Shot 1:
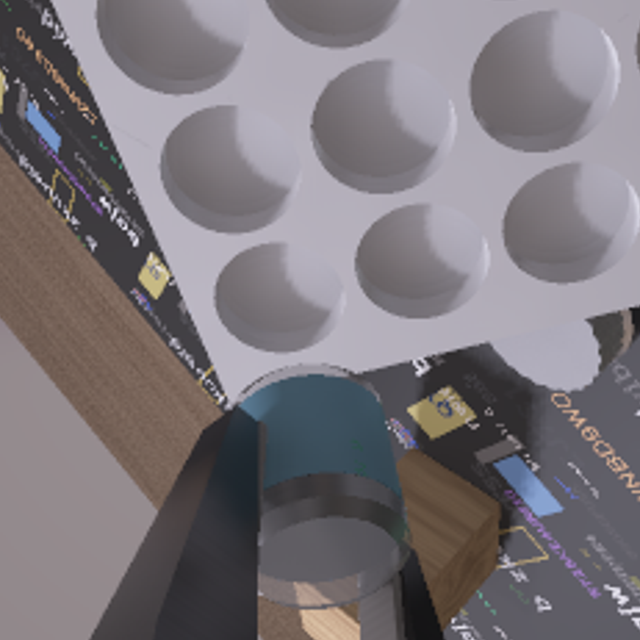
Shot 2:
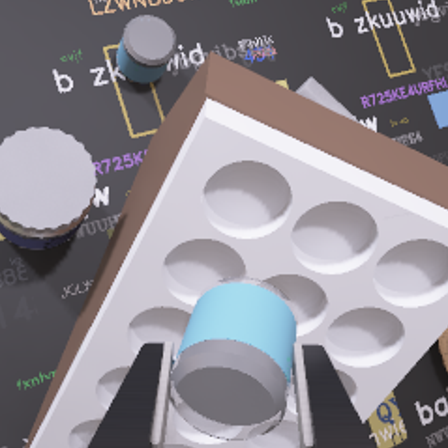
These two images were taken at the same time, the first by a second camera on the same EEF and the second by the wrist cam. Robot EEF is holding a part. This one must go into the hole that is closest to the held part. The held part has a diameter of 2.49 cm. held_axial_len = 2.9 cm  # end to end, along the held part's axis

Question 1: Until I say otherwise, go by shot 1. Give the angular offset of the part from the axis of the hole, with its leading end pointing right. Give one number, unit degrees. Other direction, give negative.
-7
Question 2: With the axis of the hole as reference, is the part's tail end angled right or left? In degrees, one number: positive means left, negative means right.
-7
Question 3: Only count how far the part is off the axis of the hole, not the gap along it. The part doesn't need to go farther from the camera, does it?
Yes, it does.
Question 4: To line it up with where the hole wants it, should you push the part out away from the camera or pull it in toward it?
Push out
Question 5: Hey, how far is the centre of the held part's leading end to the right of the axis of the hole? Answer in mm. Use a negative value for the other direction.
5.5
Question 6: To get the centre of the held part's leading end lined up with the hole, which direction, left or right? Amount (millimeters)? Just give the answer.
5.5 mm left
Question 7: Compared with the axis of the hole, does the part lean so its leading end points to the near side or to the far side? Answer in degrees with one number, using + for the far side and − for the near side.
-7
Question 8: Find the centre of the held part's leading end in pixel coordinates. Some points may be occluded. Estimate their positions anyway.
(304, 411)
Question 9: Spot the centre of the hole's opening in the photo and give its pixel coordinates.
(279, 299)
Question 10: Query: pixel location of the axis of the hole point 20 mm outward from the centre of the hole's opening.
(275, 358)
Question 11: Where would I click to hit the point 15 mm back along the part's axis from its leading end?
(314, 485)
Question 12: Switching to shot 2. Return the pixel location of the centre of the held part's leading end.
(246, 313)
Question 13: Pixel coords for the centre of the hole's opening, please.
(247, 201)
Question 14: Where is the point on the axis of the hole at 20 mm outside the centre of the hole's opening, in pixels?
(247, 238)
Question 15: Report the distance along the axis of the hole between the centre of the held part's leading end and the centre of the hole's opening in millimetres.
41.4 mm
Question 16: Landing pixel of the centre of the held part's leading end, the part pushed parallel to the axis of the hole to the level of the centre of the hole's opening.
(245, 222)
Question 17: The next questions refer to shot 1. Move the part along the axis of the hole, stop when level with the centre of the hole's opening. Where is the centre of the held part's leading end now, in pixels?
(308, 279)
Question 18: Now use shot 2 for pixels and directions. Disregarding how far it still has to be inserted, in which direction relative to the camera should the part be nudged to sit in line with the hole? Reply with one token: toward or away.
toward
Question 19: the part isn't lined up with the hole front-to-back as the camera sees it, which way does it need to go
forward, toward the camera
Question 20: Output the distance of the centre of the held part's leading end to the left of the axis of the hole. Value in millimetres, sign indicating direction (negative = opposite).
0.6
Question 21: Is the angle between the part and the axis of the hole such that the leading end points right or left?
Right
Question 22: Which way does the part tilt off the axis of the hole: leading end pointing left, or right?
Right
